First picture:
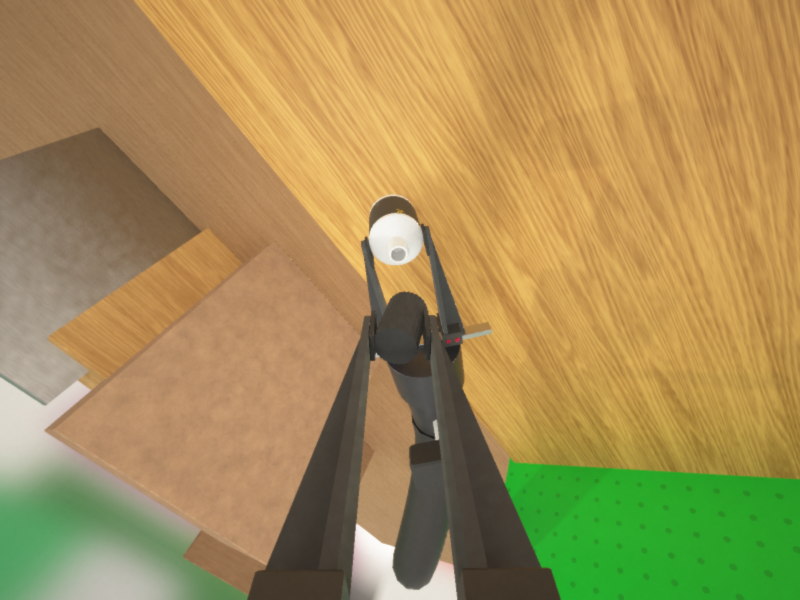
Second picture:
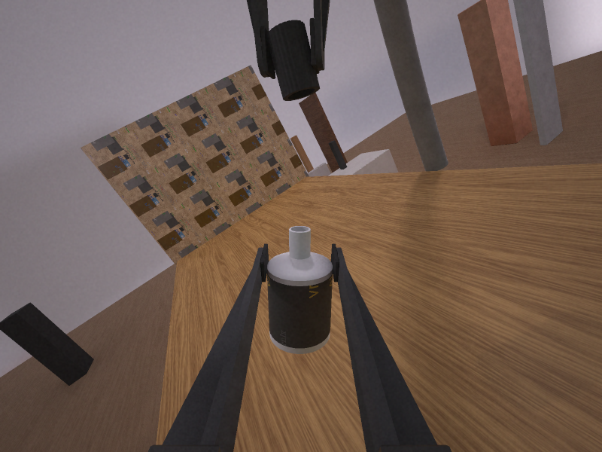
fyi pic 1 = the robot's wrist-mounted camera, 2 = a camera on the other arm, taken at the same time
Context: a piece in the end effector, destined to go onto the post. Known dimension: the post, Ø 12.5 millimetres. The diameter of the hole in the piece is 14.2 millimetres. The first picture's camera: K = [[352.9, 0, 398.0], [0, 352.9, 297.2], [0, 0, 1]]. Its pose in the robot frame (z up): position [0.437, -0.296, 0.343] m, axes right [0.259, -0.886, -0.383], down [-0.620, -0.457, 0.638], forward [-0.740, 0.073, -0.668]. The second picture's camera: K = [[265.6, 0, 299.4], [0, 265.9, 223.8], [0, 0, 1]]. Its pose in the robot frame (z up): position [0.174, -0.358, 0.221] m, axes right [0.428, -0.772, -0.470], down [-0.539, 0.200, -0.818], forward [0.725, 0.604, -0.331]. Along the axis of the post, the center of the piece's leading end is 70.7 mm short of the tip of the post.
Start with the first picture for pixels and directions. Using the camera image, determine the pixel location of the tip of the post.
[398, 254]

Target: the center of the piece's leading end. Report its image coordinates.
[407, 308]

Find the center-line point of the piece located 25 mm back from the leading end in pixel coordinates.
[396, 340]

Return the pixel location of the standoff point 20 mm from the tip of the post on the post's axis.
[400, 268]

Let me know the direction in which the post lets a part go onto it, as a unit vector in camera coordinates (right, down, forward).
[-0.07, -0.54, 0.84]

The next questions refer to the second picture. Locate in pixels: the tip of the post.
[299, 228]

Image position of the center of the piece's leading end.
[301, 94]

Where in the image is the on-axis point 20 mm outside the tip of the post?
[299, 194]

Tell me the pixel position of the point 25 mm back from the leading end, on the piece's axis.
[287, 40]

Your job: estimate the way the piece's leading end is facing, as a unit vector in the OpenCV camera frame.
[0.27, 0.94, 0.22]

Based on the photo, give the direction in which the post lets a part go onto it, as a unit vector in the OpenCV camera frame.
[0.00, 0.96, 0.29]

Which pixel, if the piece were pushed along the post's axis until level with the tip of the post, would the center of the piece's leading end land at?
[301, 226]

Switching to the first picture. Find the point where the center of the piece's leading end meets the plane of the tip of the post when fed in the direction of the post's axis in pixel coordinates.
[398, 247]

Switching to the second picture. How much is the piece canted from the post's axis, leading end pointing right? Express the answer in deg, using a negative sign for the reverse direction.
16

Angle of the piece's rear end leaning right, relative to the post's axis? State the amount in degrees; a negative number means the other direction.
-16

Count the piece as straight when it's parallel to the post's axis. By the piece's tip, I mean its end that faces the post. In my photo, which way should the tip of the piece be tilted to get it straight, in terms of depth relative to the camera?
Away from the camera

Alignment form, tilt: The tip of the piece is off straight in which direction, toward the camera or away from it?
The tip is off straight by 4° toward the camera.

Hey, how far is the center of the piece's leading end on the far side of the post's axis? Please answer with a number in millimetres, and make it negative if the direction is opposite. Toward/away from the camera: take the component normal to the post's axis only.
5.2

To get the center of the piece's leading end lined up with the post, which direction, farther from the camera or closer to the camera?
Closer
